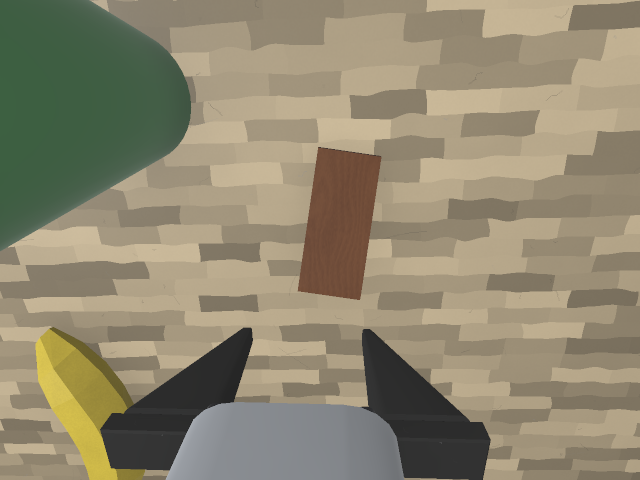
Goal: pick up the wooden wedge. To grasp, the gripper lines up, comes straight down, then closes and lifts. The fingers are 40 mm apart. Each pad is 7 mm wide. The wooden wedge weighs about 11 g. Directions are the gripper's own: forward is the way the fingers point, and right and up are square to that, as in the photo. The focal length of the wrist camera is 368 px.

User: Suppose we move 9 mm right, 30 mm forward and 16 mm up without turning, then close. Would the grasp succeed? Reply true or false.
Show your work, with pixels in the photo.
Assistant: Open fingertips: (285, 261) and (380, 262)
Their height above the table: 11 mm
Way in: clear.
The fingers overlap it by 8 mm from their tips.
Width at the pads: 26 mm
Once gripped, the pads press on it about 10° from head-on.
Weight: about 11 g
Center of mass: (336, 236), 10 mm horizontally from the middle of where it's gripped
The pads can hold that.
Answer: true

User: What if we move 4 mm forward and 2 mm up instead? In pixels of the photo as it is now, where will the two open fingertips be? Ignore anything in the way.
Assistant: (254, 323) and (361, 324)

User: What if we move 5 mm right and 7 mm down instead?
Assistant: (268, 351) and (376, 353)

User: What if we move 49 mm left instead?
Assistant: (120, 332) and (226, 334)
